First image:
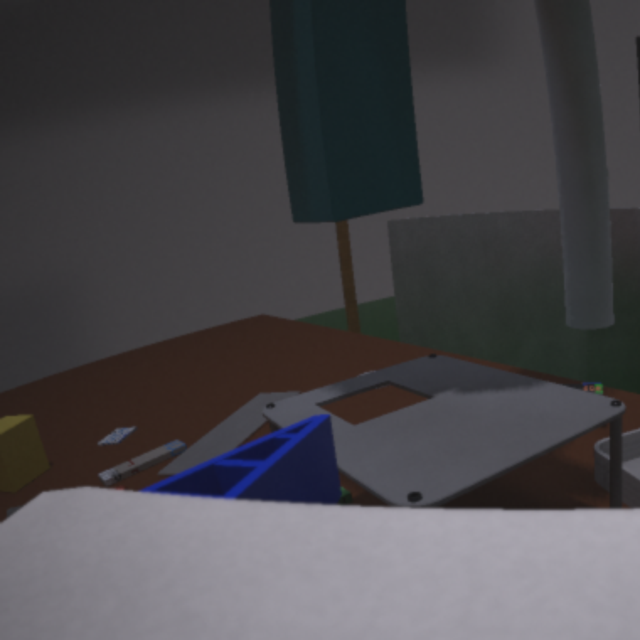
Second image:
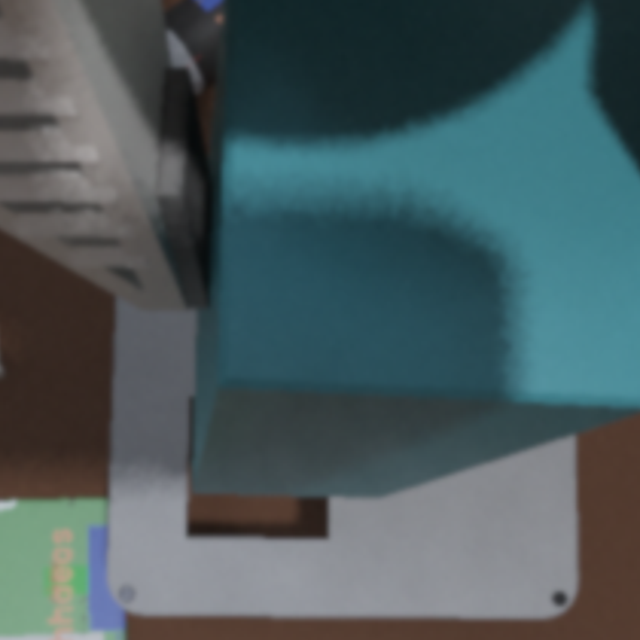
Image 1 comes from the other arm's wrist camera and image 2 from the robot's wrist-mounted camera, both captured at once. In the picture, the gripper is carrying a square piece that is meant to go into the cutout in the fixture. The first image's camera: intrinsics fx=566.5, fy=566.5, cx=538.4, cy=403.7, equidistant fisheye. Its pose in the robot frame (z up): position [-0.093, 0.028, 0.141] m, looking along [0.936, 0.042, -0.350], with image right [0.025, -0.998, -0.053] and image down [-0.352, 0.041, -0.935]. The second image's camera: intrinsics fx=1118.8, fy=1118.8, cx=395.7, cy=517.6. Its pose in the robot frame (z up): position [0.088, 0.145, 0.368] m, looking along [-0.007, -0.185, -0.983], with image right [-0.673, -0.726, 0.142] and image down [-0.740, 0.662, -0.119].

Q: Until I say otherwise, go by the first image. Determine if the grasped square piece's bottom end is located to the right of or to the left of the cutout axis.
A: Right
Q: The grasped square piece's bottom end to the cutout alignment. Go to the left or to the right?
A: Left
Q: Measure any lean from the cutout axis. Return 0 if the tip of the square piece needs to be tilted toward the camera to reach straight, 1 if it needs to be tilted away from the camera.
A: 0
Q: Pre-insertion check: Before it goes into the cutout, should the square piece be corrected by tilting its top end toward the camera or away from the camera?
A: Its top end should be tilted 5° away from the camera.
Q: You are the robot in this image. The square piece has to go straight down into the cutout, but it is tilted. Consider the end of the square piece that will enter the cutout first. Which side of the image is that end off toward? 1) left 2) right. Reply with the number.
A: 2
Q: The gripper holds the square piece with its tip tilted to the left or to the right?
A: The tip is tilted to the right.
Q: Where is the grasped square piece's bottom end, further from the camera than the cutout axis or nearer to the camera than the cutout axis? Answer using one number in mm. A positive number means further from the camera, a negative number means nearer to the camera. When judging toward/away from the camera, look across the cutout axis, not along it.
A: -3.4
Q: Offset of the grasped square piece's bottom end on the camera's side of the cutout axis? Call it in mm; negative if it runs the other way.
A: +3.4
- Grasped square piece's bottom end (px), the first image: [356, 213]
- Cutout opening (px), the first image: [372, 400]
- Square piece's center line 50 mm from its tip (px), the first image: [341, 87]
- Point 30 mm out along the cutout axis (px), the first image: [362, 331]
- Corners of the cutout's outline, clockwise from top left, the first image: [314, 404], [388, 380], [435, 397], [354, 425]
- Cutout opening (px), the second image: [259, 468]
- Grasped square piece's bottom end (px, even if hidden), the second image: [288, 403]
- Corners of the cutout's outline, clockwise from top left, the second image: [189, 396], [330, 401], [329, 539], [185, 537]
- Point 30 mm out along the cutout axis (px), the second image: [261, 448]
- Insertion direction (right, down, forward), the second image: [-0.14, 0.12, 0.98]
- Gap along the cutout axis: 77.3 mm
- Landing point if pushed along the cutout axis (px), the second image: [275, 465]
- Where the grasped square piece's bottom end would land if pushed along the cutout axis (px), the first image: [379, 402]
